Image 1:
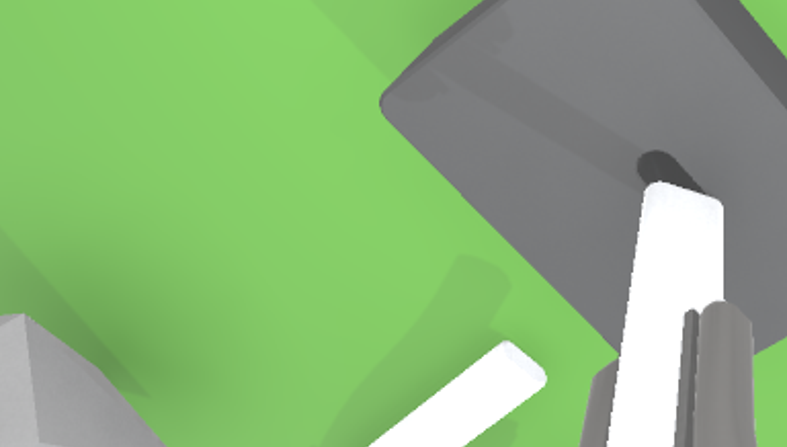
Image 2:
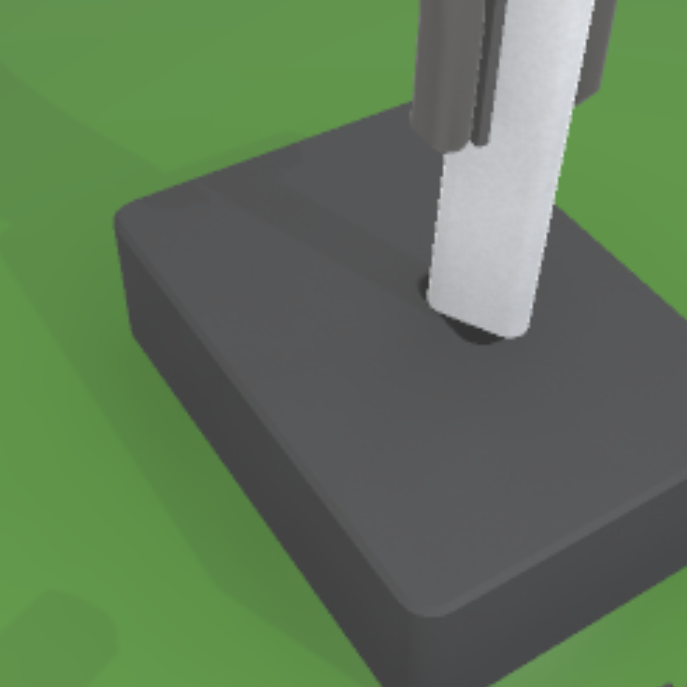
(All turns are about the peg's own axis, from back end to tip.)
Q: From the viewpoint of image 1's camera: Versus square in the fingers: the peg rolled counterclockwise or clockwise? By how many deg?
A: 31° counterclockwise

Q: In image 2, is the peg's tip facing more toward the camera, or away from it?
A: Away
